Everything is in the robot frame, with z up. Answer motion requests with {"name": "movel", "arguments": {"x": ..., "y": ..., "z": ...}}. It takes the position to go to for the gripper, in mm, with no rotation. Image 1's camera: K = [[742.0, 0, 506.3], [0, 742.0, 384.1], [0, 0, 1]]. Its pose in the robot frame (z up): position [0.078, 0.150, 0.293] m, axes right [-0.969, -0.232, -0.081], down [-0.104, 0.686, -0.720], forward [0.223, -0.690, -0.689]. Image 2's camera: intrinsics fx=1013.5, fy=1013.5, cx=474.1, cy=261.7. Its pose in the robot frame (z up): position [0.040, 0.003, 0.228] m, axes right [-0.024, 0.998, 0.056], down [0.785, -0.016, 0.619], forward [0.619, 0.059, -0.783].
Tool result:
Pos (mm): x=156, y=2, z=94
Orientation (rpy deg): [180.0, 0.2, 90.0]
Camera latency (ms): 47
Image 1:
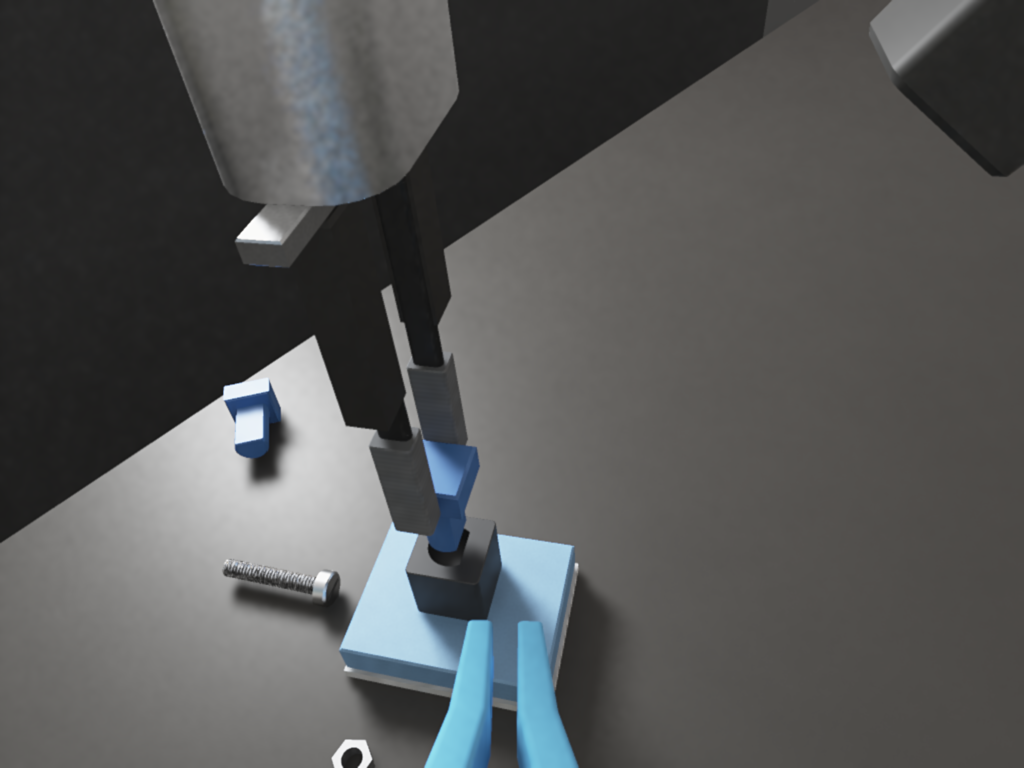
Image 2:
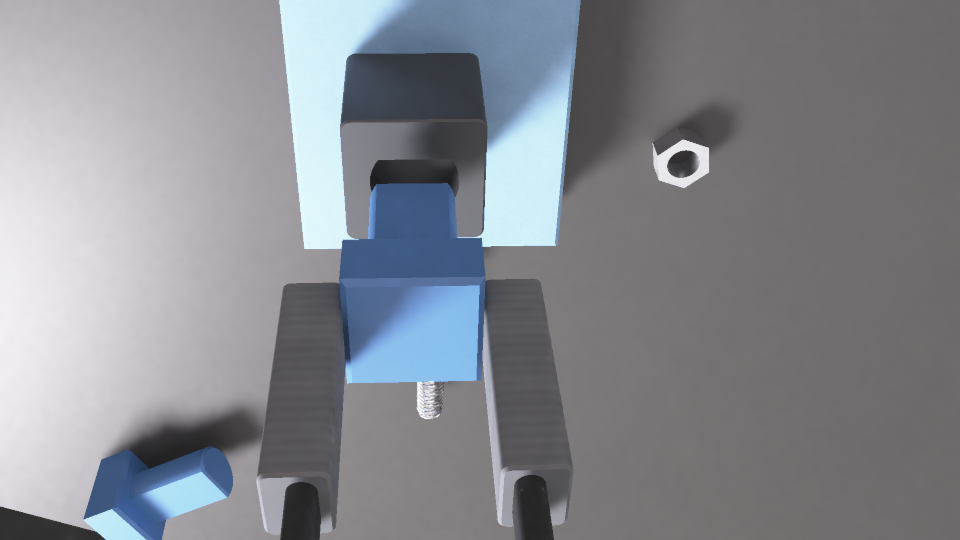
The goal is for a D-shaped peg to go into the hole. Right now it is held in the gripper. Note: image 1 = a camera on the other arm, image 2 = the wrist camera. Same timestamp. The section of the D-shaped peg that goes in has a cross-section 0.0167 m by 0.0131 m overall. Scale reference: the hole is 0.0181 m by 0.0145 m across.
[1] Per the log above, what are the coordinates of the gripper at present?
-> x=156, y=2, z=94
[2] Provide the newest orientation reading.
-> [180.0, 0.2, 90.0]
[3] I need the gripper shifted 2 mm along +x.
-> {"name": "movel", "arguments": {"x": 158, "y": 2, "z": 94}}
